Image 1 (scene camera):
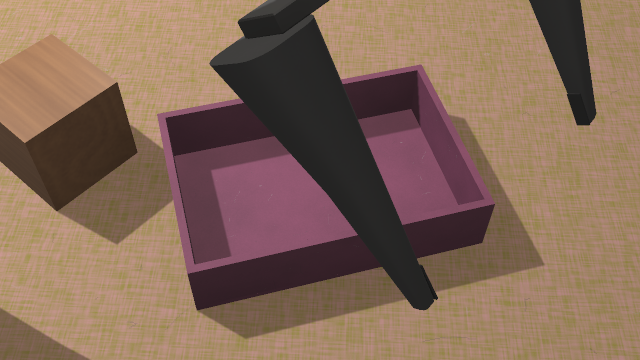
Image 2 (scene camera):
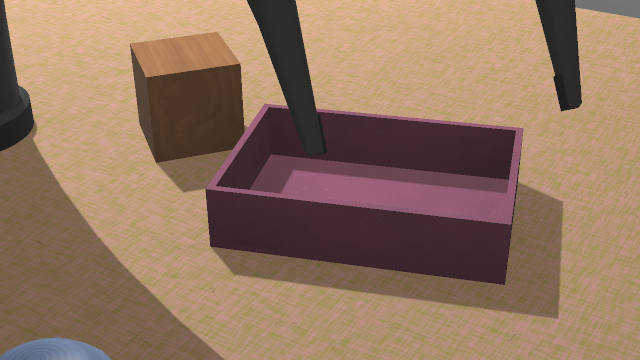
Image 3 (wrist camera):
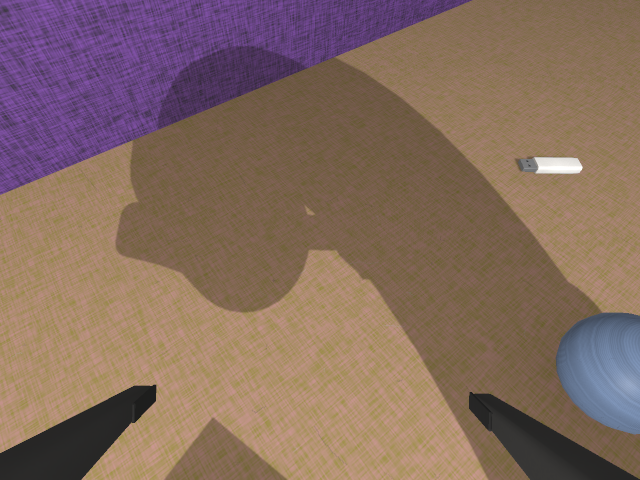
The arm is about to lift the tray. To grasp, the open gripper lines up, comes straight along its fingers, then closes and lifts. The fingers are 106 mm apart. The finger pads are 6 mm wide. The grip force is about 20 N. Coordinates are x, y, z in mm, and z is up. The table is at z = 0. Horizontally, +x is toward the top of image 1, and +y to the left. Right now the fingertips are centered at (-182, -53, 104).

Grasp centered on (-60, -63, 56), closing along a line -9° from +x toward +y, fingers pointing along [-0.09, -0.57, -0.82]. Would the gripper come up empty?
Yes
